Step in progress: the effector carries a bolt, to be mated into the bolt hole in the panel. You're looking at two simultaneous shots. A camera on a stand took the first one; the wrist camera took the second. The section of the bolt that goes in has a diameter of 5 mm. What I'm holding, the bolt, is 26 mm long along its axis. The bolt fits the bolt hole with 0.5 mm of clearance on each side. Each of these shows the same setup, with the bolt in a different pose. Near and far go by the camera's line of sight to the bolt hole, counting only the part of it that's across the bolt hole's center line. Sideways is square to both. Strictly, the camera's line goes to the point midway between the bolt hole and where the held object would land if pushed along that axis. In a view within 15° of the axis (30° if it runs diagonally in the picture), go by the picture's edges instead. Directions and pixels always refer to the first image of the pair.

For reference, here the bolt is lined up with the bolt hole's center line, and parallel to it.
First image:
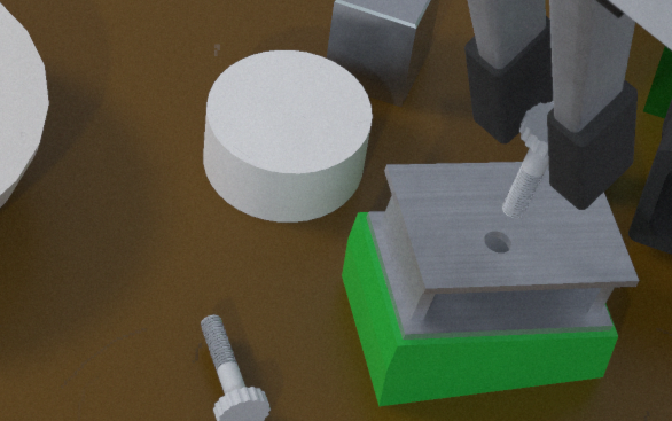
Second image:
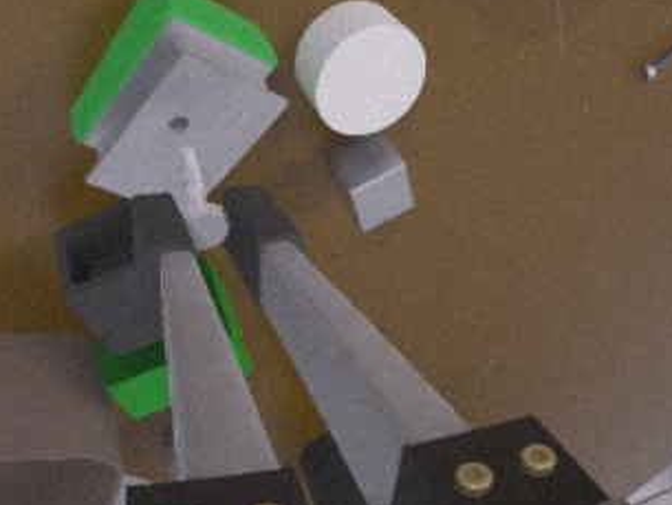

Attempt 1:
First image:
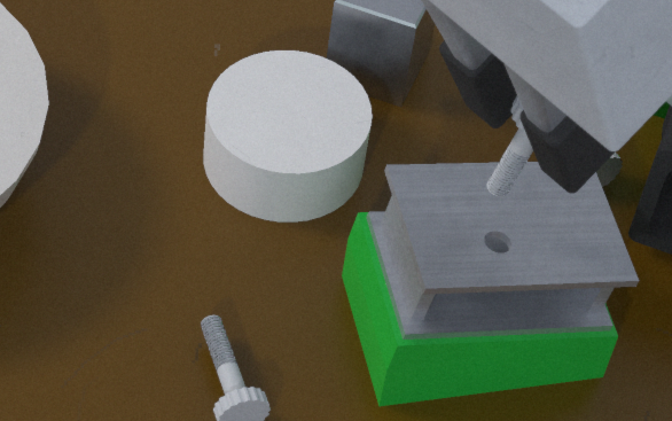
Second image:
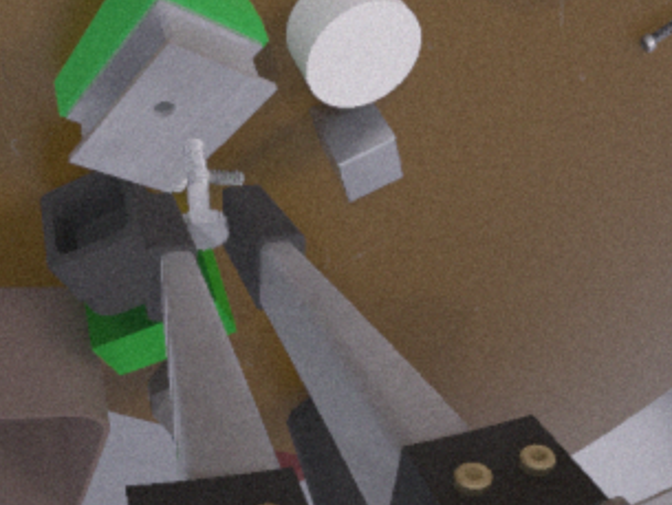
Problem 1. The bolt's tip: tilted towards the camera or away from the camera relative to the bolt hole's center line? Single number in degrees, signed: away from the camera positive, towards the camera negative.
0
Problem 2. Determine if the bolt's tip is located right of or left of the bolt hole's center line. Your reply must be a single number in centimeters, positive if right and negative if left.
-0.49
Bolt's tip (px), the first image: [497, 188]
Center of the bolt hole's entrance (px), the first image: [497, 242]
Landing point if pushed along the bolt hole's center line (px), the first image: [481, 221]

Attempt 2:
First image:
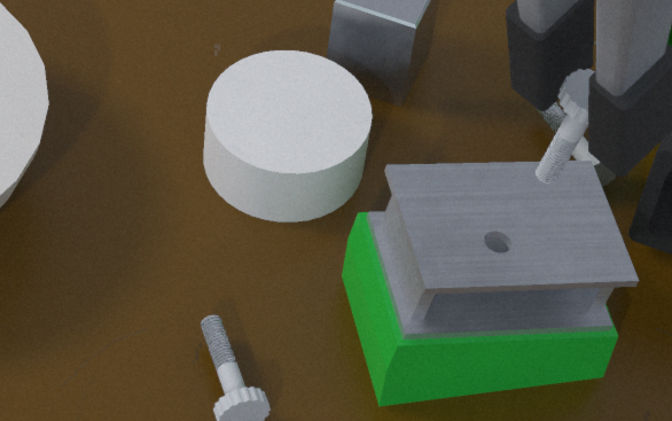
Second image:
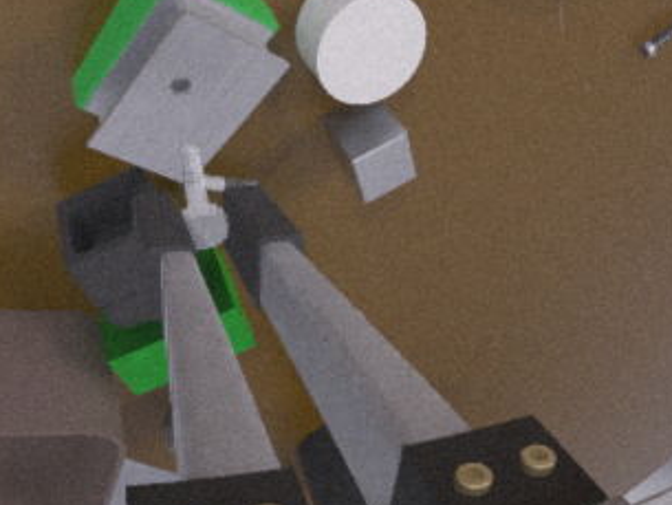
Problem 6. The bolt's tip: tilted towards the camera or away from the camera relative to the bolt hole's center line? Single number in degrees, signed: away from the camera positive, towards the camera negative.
+1
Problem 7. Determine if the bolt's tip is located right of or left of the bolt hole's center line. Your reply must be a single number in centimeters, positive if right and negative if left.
+0.30
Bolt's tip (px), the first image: [546, 175]
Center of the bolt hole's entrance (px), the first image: [497, 242]
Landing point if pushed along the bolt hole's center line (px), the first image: [521, 226]

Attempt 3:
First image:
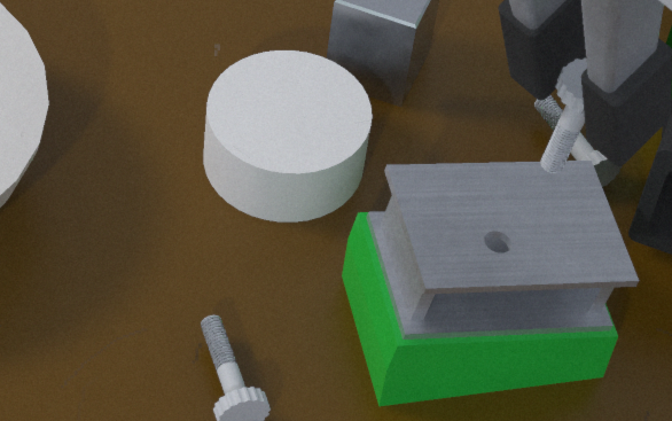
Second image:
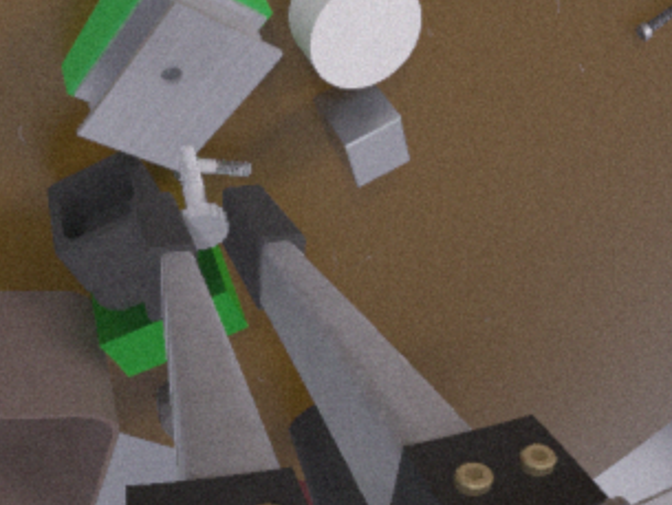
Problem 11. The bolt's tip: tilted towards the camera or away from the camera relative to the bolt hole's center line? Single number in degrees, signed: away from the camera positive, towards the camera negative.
+3
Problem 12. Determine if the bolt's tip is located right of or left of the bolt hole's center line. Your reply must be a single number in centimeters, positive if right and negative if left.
+0.30
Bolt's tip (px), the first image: [551, 164]
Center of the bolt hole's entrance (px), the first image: [497, 242]
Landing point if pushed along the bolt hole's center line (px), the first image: [525, 216]

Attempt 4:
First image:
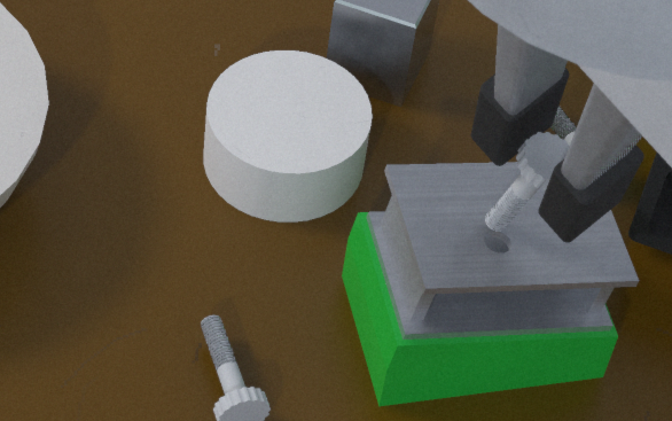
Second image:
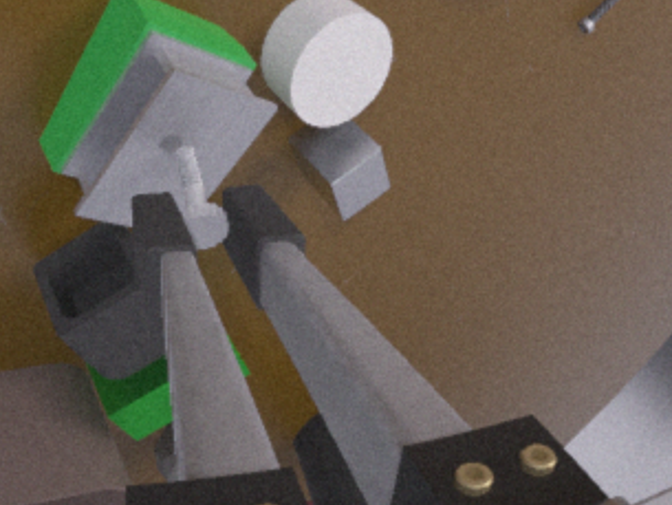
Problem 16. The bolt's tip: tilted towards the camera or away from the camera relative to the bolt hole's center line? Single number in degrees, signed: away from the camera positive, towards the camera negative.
+5
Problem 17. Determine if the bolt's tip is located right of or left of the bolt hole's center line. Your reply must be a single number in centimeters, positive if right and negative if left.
-0.23
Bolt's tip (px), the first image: [495, 221]
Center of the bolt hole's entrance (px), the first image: [497, 242]
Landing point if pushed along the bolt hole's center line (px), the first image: [492, 227]
